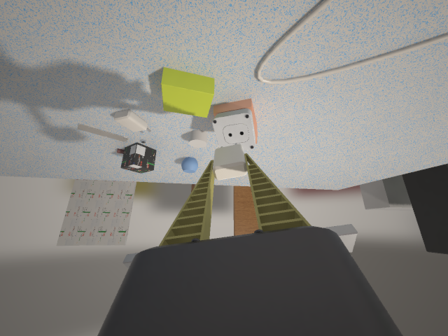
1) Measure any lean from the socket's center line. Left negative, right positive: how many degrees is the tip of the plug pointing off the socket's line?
-9°
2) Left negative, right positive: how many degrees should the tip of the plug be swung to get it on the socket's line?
9°
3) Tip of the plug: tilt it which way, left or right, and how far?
9° to the right
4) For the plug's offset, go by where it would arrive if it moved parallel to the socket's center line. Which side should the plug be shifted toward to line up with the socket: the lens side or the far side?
the far side
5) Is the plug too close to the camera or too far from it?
Too close
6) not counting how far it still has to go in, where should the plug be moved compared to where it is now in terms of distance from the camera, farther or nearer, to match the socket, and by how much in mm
farther, 7 mm
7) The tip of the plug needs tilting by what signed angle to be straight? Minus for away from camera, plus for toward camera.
+6°
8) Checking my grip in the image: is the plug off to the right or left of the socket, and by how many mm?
Left, 4 mm
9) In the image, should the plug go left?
No
